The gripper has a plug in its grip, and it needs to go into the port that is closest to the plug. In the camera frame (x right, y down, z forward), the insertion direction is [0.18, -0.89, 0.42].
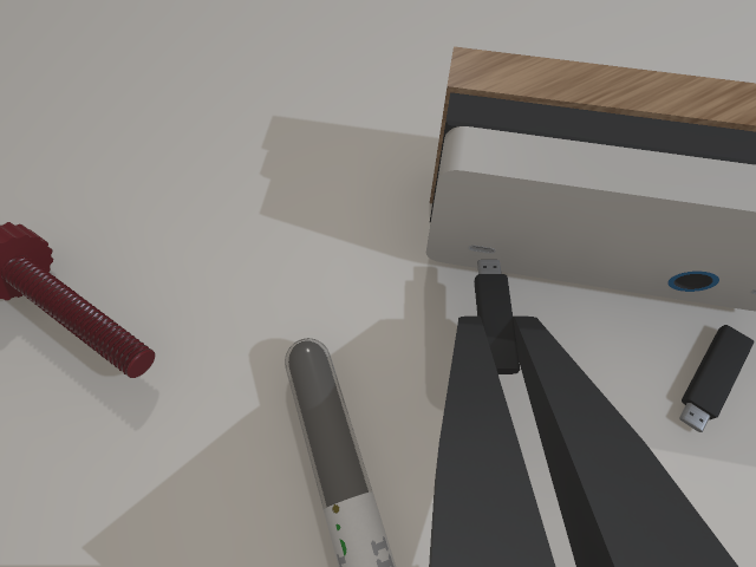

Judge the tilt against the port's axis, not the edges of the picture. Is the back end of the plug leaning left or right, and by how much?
Right, 10°
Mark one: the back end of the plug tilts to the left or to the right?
right
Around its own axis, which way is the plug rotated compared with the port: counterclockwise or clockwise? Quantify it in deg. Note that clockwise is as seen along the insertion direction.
0°
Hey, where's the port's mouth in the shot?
(481, 249)
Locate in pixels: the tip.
(488, 260)
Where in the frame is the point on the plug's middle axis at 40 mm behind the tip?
(500, 364)
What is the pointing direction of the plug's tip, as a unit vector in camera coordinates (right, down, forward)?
[0.00, -0.88, 0.47]
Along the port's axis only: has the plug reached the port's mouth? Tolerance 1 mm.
no
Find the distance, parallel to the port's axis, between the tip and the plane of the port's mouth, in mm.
4.2 mm
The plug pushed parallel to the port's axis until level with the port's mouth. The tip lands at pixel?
(489, 251)
